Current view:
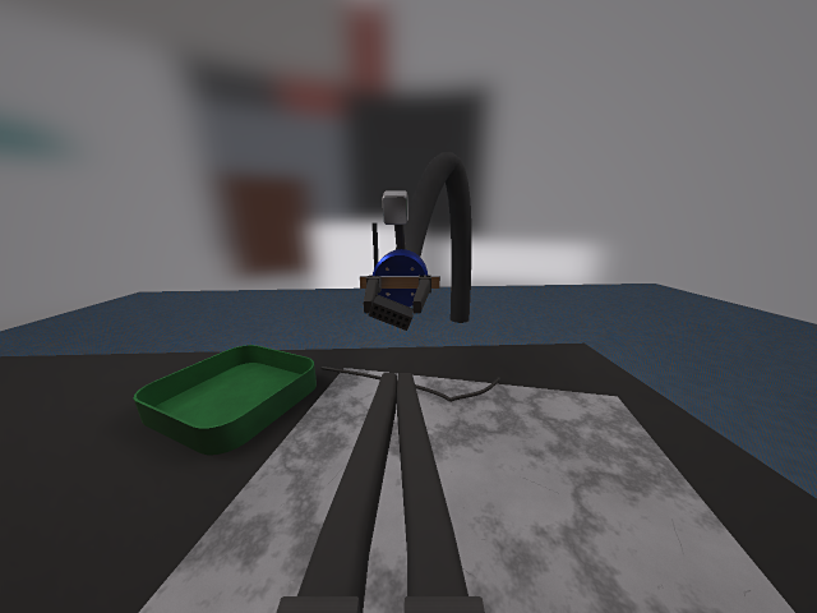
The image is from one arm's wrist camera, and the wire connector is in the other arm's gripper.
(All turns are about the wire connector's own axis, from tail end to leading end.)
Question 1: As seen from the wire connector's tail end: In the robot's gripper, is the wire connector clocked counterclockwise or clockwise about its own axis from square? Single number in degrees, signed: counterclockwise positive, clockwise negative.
+23
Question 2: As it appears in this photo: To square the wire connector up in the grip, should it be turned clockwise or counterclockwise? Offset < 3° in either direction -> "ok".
counterclockwise
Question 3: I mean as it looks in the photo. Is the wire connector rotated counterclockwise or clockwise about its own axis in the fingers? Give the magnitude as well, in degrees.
clockwise, 23°
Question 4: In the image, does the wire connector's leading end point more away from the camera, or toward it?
toward
